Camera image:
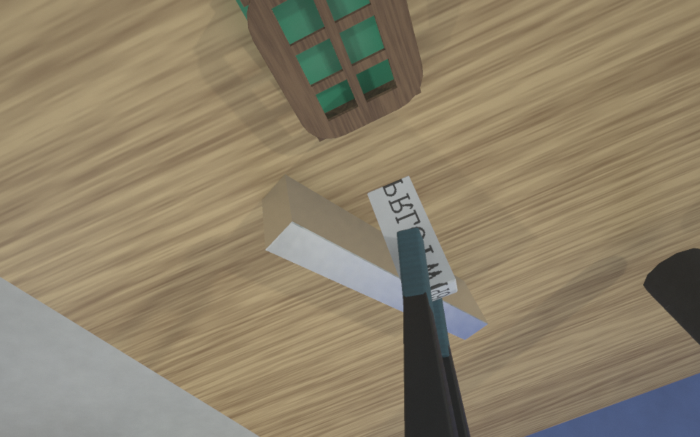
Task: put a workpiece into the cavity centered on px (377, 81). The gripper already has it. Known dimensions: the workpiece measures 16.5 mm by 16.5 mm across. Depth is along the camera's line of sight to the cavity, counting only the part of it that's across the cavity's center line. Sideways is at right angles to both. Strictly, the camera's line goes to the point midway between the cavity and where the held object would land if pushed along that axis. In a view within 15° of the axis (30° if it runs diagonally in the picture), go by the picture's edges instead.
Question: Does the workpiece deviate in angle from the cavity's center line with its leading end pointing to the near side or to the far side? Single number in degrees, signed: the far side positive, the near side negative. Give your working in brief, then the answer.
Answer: If it were straight, the workpiece would be seen about 48° from end-on
It's seen about 61° from end-on
Its back end leans 61 - 48 = 13° to the far side, so its leading end points to the near side
Final answer: -13

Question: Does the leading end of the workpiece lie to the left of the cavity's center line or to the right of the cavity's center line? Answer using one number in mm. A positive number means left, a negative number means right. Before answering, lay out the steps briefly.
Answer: Leading end at (391, 193), cavity at (377, 81)
Gap along the axis ≈ 70.3 mm
Pushed straight in, it lands at (346, 100)
Its miss has a component of 35.8 px left
Scale that way ≈ 2.04 px/mm
Offset = 35.8 / 2.04 = 17.5 mm
Final answer: 17.5
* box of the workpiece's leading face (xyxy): [368, 176, 413, 209]
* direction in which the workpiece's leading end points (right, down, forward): [-0.29, -0.84, 0.46]
